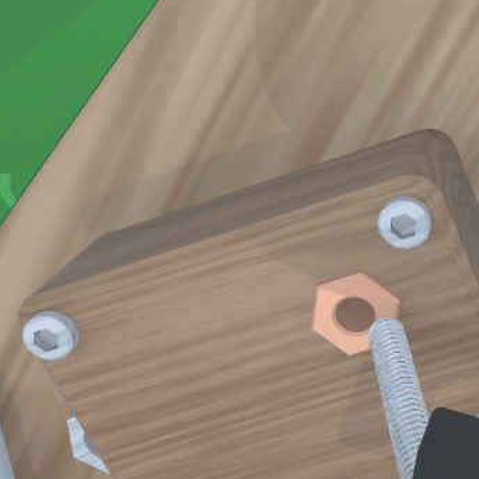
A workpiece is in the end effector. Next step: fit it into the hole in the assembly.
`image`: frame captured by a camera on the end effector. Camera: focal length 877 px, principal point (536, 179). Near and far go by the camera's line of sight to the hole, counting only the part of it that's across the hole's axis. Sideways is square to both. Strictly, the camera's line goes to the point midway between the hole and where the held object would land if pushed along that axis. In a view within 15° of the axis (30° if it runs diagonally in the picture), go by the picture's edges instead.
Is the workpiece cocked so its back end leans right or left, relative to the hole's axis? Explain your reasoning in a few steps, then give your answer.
Tip at (385, 331)
20 mm back along its center line: (412, 437)
If it were straight, that would be at (357, 418)
The difference has a component of 58.4 px right
At about 8.57 px/mm, that's 58.4 / 8.57 = 6.8 mm
Its back end leans asin(6.8 / 20) = 20° that way, so its tip points left
Final answer: Right
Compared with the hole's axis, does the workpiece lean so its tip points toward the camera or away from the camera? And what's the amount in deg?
Toward, 3°
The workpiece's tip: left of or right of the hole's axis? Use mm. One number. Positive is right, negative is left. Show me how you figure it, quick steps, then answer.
Tip at (385, 331), hole at (354, 316)
Gap along the axis ≈ 0.9 mm
Pushed straight in, it lands at (386, 327)
Its miss has a component of 34.2 px right
Scale that way ≈ 7.33 px/mm
Offset = 34.2 / 7.33 = 4.7 mm
Final answer: +4.7
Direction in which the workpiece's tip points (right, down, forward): [-0.30, -0.48, 0.82]
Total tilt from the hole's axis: 20°
